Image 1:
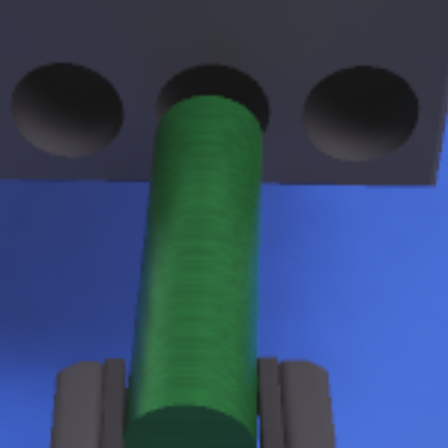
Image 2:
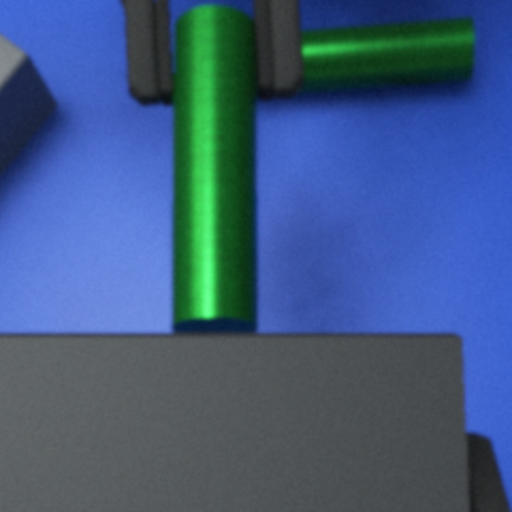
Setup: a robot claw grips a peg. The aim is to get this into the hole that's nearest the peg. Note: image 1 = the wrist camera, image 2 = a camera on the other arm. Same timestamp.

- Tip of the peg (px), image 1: x=208, y=140
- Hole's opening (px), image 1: x=212, y=113
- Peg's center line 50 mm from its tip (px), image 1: x=191, y=401
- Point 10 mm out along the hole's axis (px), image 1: x=209, y=155
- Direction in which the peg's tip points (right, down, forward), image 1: [0.08, -0.74, 0.67]
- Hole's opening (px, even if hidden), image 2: x=212, y=365
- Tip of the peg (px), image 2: x=214, y=329
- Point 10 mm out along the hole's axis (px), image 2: x=213, y=310
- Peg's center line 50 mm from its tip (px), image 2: x=215, y=66
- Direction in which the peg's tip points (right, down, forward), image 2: [0.00, 0.99, -0.15]
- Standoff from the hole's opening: 6.6 mm
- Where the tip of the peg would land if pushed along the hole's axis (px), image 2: x=214, y=365
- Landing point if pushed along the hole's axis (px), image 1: x=210, y=112

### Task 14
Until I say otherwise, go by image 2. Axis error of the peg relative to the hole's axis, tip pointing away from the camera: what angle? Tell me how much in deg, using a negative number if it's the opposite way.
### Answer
0.0

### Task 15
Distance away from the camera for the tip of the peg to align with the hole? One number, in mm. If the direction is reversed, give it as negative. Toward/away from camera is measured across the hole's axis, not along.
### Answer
0.1
